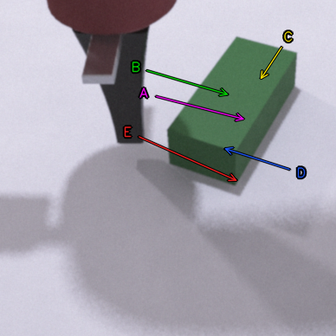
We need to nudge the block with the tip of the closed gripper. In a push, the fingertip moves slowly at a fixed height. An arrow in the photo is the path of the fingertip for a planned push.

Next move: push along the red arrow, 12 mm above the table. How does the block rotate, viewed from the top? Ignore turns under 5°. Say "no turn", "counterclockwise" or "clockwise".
counterclockwise
